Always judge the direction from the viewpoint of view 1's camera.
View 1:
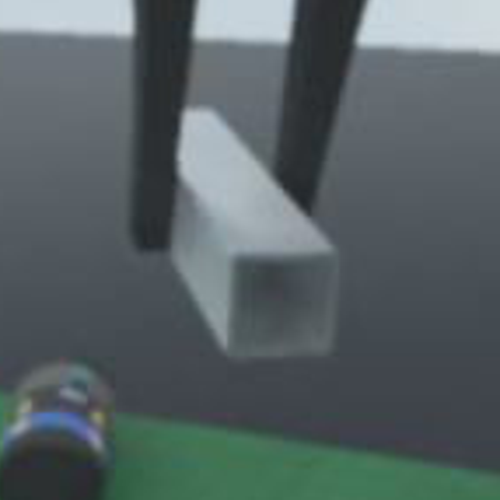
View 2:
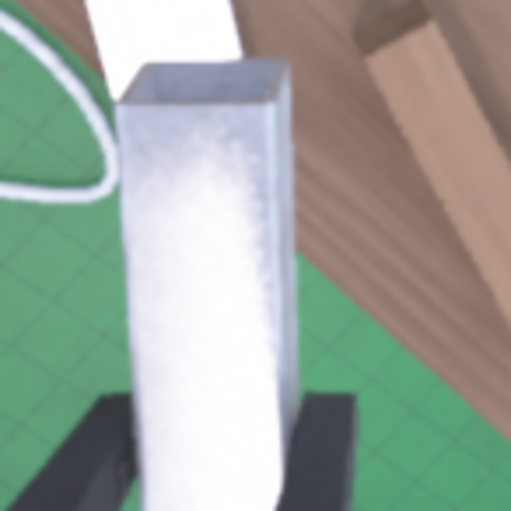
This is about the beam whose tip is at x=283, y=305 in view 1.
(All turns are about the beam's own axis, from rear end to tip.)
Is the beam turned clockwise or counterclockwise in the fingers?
counterclockwise
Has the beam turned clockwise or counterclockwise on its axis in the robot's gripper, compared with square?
counterclockwise
